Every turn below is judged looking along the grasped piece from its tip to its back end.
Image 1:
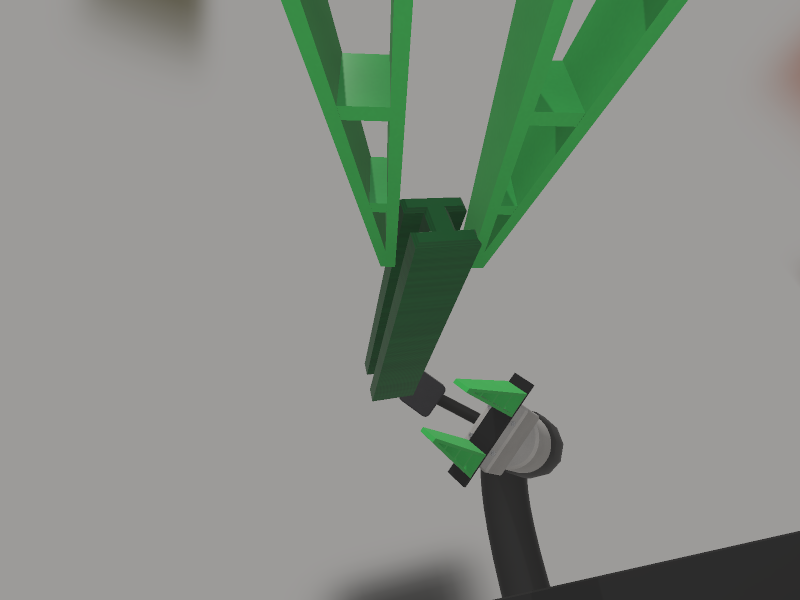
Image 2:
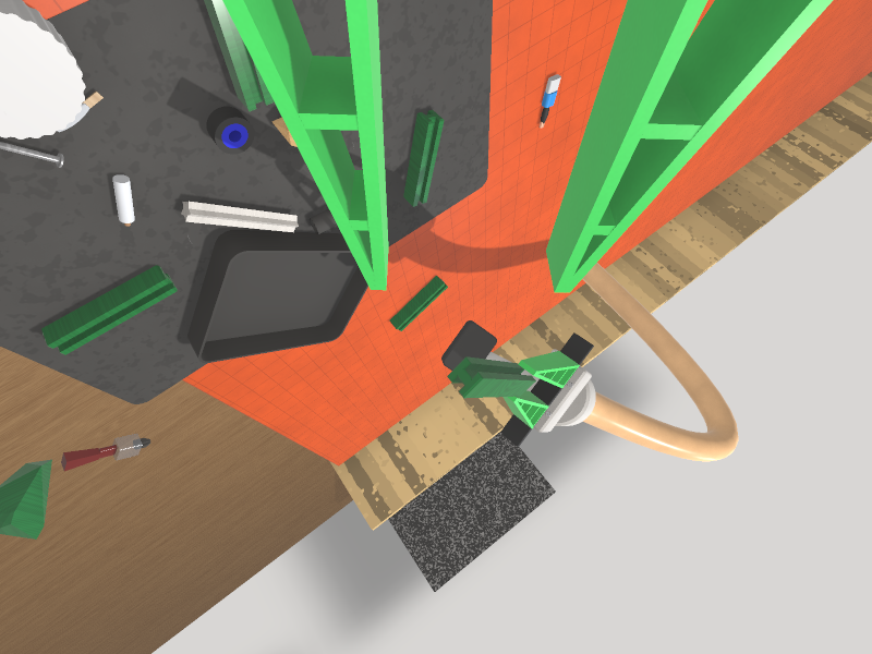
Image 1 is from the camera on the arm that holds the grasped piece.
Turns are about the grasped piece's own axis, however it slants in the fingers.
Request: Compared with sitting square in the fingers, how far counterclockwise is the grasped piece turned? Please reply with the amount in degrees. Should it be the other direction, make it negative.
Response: -12
